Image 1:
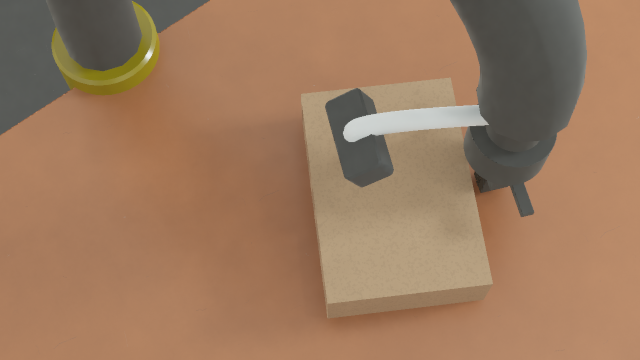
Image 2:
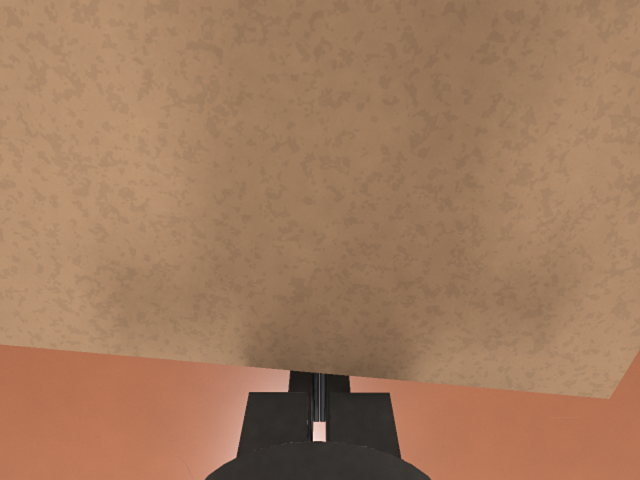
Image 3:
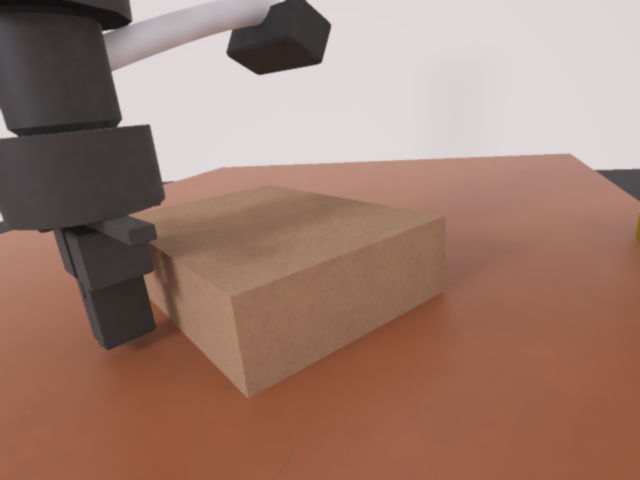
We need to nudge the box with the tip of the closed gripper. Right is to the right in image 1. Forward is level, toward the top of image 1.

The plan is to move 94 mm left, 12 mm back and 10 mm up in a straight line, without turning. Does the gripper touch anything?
Yes.
